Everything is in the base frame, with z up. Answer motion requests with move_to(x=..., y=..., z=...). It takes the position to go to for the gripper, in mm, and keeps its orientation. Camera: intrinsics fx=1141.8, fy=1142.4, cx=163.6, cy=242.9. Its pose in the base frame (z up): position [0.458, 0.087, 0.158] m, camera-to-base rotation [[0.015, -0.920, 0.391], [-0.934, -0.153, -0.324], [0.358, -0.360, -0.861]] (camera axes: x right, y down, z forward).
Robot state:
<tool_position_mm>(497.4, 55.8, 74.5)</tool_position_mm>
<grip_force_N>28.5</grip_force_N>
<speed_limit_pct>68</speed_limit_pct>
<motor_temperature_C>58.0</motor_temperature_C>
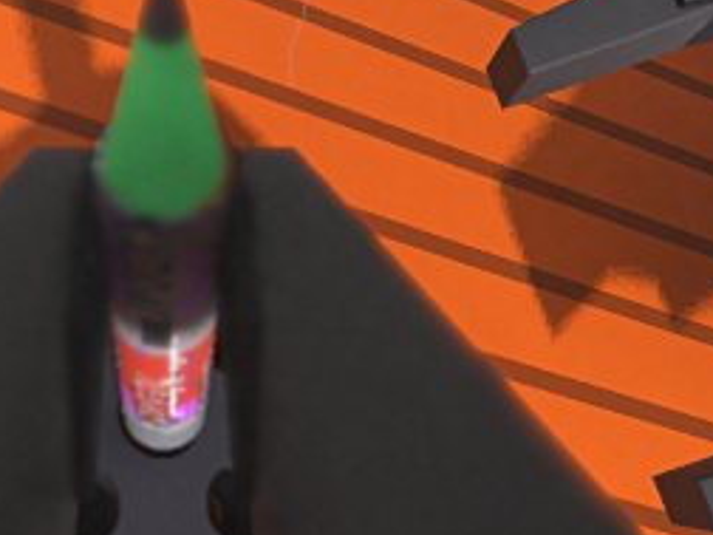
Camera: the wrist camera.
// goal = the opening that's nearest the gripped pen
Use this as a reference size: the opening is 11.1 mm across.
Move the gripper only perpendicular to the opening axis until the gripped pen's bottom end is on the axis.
move_to(x=497.9, y=55.0, z=74.5)
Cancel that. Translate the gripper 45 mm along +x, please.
move_to(x=542.4, y=55.8, z=74.5)
